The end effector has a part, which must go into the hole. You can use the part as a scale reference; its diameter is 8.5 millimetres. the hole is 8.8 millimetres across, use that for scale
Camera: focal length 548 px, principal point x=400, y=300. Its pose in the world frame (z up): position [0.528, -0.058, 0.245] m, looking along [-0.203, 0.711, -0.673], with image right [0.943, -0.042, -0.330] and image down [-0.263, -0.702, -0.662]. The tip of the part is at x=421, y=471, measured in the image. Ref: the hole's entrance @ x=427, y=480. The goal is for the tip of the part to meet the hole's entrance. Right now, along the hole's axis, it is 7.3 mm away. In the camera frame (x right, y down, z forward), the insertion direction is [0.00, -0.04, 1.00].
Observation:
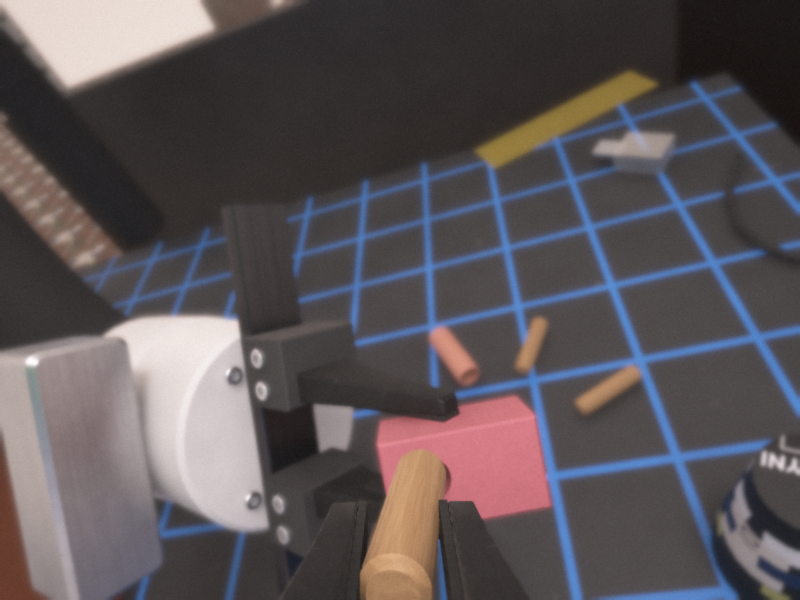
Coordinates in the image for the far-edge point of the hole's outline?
x=430, y=503
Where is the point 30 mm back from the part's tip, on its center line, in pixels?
x=398, y=572
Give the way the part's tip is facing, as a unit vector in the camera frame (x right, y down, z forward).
[0.13, -0.09, 0.99]
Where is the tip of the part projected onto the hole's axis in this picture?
x=429, y=495
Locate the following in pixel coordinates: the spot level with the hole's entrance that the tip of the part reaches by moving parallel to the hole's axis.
x=420, y=457
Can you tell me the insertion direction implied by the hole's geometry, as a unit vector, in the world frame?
[-0.19, 0.74, -0.65]
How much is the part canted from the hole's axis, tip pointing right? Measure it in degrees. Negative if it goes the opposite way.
+8
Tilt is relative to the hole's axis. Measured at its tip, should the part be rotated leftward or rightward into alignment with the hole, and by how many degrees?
Leftward, 8°
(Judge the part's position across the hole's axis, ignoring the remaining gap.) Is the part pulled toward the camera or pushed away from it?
pulled
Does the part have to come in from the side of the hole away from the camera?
No
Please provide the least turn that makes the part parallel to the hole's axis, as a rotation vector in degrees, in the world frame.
[-1, 5, 6]
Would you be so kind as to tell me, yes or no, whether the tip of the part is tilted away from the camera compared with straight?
No
